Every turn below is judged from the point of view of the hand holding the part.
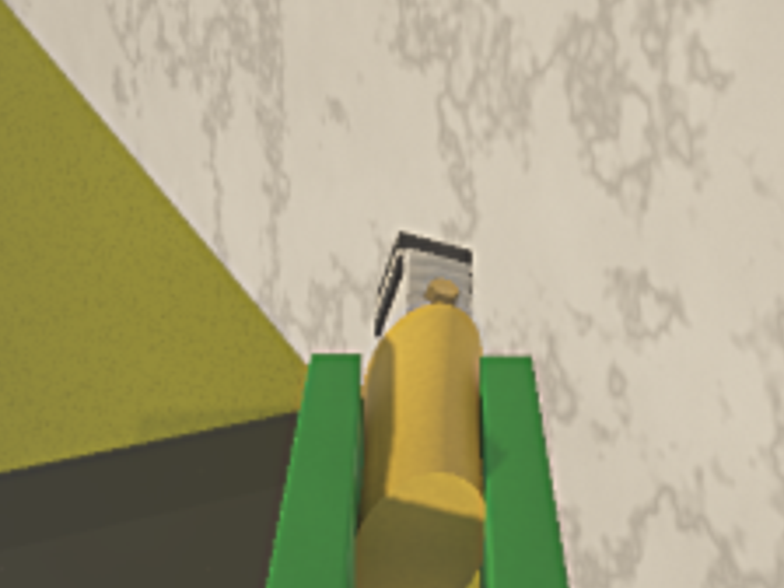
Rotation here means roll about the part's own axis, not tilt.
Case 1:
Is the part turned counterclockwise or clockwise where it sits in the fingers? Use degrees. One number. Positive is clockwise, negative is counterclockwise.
17

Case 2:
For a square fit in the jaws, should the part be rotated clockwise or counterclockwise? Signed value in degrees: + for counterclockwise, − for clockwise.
17
